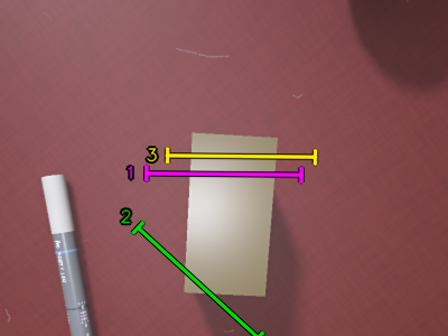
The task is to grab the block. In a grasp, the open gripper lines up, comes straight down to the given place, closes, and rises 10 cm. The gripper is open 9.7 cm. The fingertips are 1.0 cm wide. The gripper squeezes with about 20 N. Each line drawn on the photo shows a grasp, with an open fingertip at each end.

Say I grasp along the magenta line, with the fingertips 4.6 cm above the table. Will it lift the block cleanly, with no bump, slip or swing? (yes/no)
yes
